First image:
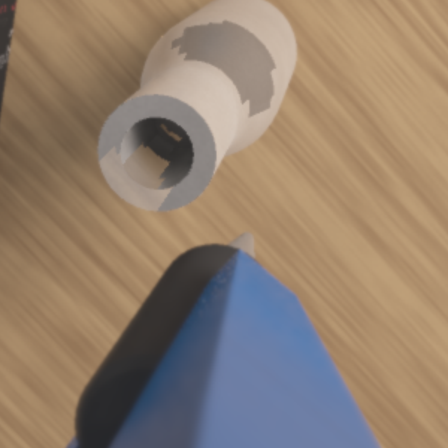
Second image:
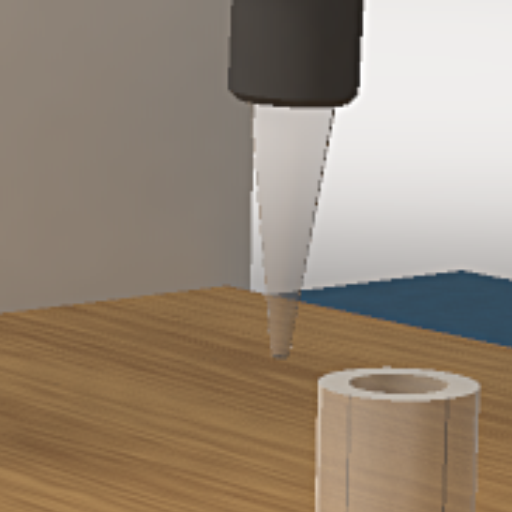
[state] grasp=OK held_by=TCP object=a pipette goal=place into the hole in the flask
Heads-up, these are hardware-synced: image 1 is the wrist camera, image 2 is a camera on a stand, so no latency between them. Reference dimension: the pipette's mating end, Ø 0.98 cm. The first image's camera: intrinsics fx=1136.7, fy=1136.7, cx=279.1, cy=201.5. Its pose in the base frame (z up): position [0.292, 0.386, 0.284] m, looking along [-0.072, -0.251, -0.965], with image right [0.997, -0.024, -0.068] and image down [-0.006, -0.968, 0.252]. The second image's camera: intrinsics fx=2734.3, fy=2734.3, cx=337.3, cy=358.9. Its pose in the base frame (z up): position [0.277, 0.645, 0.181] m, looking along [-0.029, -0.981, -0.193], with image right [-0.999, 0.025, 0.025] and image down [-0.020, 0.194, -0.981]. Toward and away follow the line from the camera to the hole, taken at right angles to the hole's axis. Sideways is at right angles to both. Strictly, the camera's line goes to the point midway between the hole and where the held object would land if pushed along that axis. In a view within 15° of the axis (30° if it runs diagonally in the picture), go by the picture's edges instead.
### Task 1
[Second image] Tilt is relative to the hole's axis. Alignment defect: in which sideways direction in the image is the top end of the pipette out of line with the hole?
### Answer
Right

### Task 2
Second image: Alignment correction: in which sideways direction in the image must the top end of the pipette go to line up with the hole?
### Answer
Left

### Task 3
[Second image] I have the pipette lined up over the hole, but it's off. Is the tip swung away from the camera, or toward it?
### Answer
Away from the camera.

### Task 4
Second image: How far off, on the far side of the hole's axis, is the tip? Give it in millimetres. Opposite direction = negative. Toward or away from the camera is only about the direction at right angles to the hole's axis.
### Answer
13

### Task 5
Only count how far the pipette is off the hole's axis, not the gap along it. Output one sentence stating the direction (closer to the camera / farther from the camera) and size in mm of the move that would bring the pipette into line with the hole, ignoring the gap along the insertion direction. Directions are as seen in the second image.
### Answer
Move it 13 mm closer to the camera.

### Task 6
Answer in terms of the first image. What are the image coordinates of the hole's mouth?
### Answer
[157, 153]

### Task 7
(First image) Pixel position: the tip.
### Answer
[247, 238]

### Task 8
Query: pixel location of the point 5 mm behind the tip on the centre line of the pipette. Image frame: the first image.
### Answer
[242, 247]

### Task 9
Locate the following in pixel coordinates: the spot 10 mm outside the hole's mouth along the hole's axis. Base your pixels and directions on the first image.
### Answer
[144, 168]

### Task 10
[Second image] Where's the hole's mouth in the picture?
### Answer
[398, 383]

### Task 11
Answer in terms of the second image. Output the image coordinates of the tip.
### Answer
[279, 356]

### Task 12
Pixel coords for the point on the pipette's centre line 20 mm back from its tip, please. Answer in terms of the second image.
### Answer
[288, 183]

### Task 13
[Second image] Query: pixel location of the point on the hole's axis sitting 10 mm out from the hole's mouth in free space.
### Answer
[401, 293]

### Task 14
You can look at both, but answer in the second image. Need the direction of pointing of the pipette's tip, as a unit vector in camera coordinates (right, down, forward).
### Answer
[-0.05, 0.97, 0.22]

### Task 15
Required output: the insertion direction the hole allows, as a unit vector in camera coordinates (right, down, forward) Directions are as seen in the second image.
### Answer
[-0.03, 0.98, 0.19]

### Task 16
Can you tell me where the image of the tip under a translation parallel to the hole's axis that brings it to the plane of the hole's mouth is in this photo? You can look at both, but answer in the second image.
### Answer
[279, 358]

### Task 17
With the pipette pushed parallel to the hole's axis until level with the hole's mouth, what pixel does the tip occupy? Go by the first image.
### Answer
[247, 237]

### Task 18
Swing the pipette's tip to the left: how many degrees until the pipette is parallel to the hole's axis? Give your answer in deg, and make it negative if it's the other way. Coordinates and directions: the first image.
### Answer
2.2

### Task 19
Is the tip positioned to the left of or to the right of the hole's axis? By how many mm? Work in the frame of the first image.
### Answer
18 mm right

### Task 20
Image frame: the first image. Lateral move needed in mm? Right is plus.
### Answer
-18 mm
